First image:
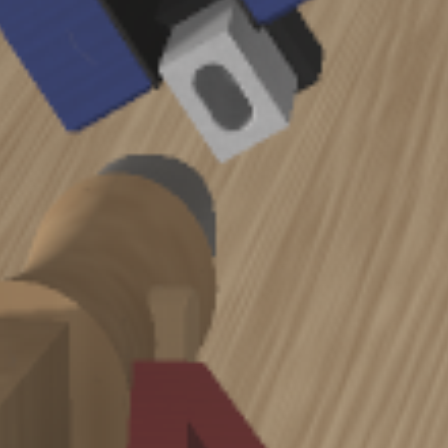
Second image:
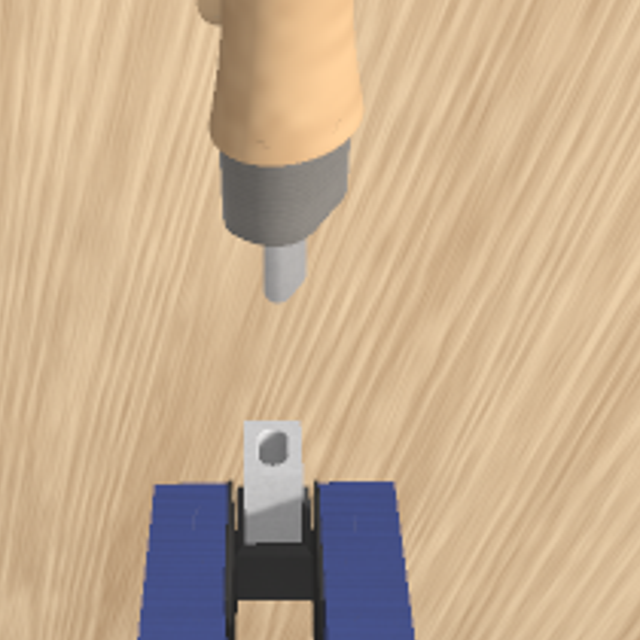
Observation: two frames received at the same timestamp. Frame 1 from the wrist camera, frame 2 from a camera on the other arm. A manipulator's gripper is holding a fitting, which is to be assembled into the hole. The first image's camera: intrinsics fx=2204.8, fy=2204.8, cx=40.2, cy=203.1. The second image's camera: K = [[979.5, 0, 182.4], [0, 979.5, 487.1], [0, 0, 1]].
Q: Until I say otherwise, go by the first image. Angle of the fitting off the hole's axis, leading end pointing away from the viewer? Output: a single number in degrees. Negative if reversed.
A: 6
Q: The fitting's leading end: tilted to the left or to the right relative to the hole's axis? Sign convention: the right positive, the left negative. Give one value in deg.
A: 7
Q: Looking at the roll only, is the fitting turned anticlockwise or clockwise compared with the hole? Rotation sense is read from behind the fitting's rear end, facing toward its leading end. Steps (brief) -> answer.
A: Across its leading end, its midline runs from (163, 208) to (199, 210)
Matched to the hole, that would run from (165, 217) to (196, 200)
So it's rolled about 31° clockwise
Answer: Clockwise
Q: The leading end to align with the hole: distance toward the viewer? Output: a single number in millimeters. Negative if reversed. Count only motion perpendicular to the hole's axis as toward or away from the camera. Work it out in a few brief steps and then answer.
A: The first image: leading end at (181, 209), hole at (223, 97)
The second image: leading end at (285, 286), hole at (272, 446)
Let g be the gap along the axis, d the offset away from the first image's camera, and s the offset to the right in the first image
s ≈ -0.9 mm
In the first image it looks 10.0 mm out along the axis: 0.36 g + 0.93 d + 0.01 s = 10.0
In the second image it looks 18.6 mm out along the axis: 0.76 g + 0.44 d + 0.48 s = 18.6
Solving: g = 24.2 mm, d = 1.4 mm
Answer: 1.4
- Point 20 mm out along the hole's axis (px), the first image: (201, 178)
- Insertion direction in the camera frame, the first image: [0.17, -0.39, 0.91]
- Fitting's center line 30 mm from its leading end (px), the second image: (286, 35)
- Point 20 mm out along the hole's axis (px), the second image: (271, 319)
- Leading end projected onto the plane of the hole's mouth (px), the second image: (284, 445)
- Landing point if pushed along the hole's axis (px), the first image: (210, 108)
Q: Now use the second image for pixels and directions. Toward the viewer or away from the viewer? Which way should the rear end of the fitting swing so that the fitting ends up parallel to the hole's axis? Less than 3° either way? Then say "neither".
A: Away
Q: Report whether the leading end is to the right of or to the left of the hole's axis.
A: Right
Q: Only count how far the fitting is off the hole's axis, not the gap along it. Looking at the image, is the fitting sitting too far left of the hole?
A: No
